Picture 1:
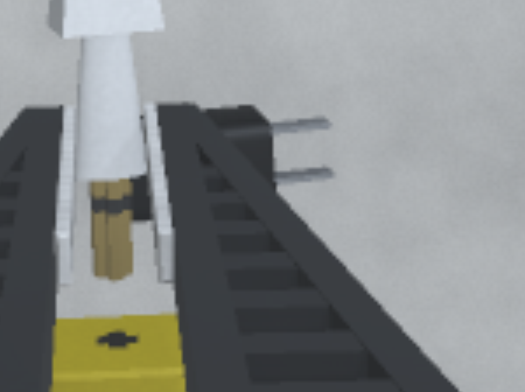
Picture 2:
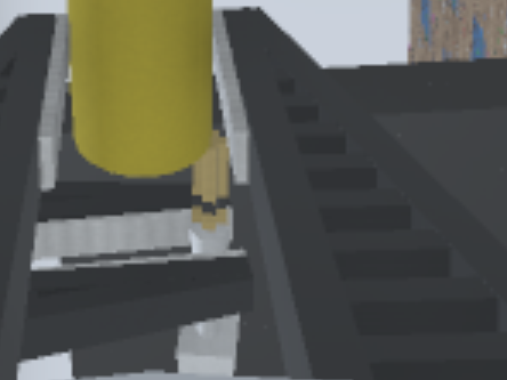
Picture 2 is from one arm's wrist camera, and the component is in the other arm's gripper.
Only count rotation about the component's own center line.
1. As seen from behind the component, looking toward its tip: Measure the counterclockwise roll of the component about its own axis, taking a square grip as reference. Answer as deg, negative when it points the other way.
15
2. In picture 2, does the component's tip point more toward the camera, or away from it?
toward
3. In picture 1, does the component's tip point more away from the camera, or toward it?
away
